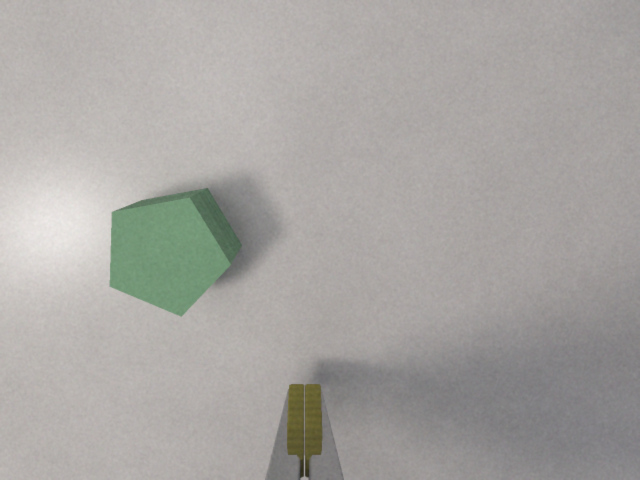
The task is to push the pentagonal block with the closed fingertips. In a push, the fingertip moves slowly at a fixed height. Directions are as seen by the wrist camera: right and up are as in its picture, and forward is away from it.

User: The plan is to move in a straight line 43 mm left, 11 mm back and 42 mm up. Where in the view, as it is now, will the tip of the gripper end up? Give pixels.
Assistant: [163, 270]

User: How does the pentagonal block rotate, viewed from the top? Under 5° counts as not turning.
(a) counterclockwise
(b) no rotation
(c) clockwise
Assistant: c
